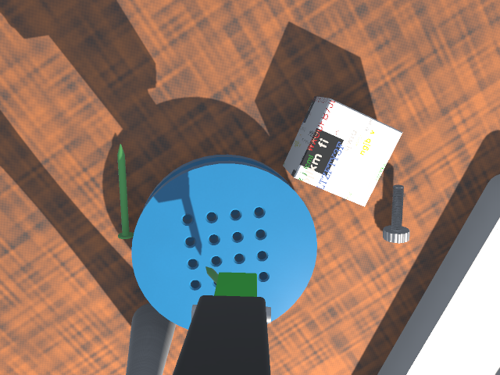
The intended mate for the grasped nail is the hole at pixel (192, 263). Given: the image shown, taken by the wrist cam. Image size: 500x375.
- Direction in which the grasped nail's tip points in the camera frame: [-0.48, -0.24, 0.85]
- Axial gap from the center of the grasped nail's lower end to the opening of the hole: 4.1 mm
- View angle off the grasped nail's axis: 34°
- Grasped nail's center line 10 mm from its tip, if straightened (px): [206, 276]
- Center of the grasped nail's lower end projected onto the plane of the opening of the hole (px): [205, 263]
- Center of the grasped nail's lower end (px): [206, 267]
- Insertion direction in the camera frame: [-0.12, -0.26, 0.96]
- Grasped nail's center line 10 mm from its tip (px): [214, 275]
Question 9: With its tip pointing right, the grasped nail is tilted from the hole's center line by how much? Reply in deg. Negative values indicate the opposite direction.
-22
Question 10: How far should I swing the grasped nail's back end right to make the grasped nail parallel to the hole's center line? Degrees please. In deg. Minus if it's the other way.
-22
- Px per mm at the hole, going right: 2.0
